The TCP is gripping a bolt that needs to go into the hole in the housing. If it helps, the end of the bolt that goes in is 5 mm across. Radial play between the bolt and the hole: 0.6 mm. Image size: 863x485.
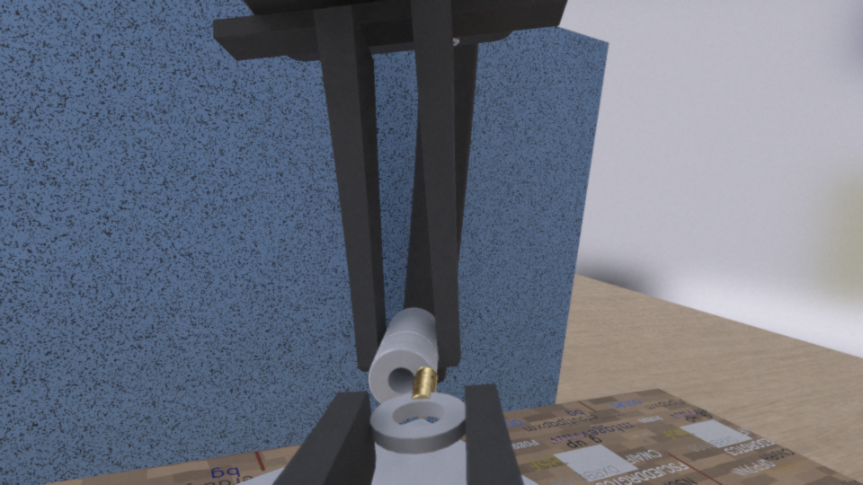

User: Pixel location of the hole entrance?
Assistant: (401, 380)
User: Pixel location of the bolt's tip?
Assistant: (426, 376)
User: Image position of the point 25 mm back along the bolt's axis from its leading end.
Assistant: (417, 434)
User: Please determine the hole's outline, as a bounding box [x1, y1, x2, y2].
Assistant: [387, 367, 415, 393]
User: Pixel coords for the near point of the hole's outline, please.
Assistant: (404, 367)
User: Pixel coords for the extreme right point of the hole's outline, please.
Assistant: (415, 383)
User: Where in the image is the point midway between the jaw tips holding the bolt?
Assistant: (420, 423)
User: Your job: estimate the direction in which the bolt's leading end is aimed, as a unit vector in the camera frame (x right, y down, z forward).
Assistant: [0.07, -0.15, 0.99]
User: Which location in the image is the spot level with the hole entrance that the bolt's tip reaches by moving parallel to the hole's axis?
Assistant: (426, 374)
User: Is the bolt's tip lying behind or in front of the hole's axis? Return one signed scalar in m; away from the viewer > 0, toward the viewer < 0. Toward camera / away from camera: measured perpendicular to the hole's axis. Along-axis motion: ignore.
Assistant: -0.003
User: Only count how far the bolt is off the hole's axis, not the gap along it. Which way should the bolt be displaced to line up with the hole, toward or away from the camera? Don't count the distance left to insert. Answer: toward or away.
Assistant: away
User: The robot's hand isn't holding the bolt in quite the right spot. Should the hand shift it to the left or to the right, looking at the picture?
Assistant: It should shift it to the left.
